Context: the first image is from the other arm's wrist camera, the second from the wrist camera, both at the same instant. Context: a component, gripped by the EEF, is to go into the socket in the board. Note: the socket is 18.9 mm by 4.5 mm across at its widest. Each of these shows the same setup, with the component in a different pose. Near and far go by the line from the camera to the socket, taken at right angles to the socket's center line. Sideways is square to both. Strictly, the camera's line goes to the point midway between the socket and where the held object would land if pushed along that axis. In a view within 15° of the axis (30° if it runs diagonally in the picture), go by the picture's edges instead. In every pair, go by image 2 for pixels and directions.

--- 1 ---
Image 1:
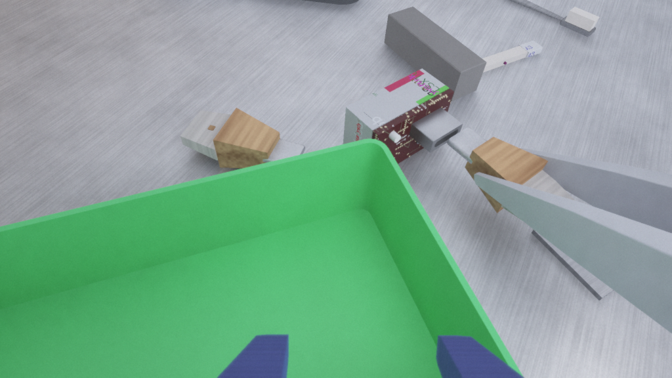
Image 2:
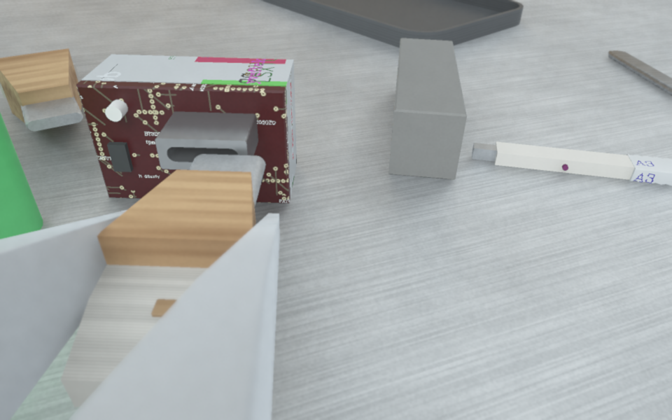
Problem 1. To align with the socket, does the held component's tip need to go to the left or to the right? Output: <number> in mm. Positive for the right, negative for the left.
-7
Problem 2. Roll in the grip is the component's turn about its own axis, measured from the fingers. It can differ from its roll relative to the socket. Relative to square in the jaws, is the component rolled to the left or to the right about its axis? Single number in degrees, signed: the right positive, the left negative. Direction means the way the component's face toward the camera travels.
0
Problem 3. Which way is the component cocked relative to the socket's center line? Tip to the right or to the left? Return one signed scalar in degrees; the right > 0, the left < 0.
-1
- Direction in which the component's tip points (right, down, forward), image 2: [0.03, -0.60, 0.80]

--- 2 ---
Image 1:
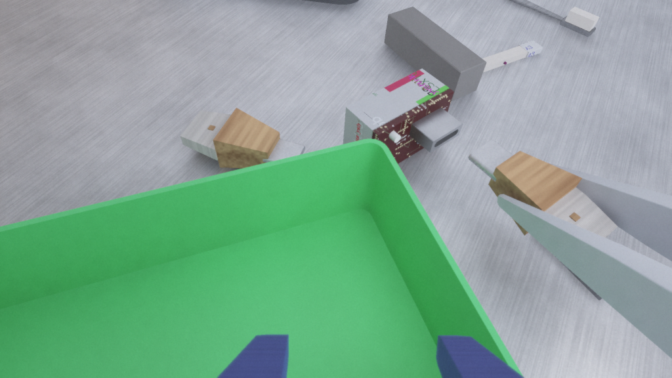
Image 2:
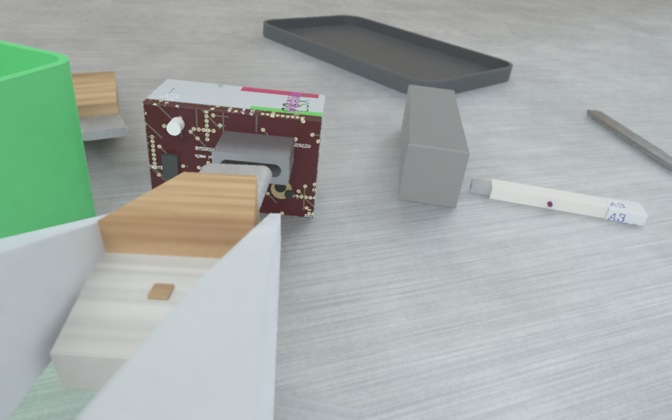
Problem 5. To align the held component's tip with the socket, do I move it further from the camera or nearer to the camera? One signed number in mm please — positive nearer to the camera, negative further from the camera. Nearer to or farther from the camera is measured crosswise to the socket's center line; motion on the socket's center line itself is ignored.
-9
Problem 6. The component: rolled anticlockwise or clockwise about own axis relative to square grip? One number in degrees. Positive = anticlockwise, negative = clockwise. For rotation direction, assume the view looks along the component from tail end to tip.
0
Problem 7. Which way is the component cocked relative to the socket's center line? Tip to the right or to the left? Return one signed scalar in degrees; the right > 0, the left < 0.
2
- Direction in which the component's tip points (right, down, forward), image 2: [0.06, -0.51, 0.86]

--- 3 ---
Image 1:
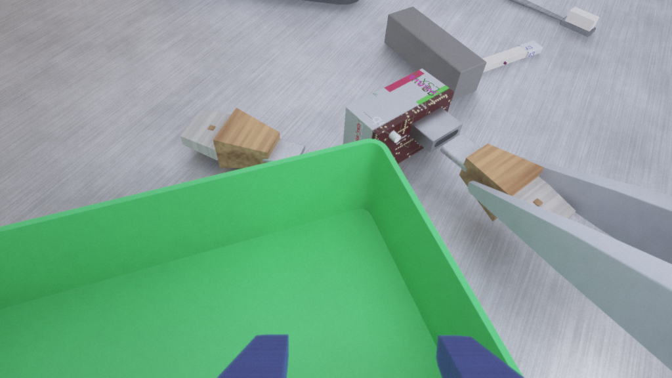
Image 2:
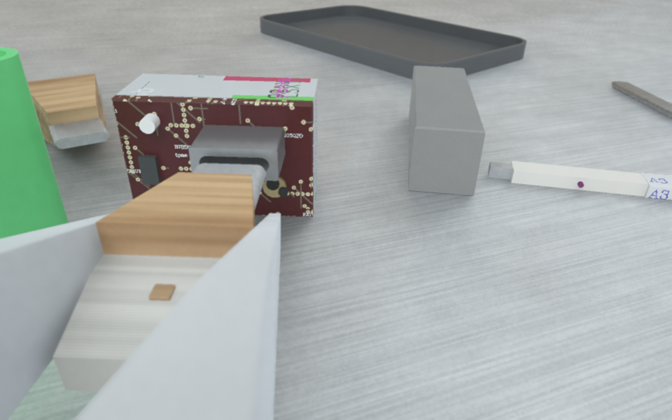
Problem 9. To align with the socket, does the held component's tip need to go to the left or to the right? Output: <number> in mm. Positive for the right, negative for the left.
0
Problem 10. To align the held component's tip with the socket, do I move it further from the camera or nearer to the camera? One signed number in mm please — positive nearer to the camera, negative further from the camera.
0
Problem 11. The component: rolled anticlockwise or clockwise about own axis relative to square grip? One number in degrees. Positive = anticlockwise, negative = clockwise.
0
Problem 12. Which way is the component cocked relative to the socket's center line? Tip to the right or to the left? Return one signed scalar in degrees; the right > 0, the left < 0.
0
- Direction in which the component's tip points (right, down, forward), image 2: [0.03, -0.51, 0.86]
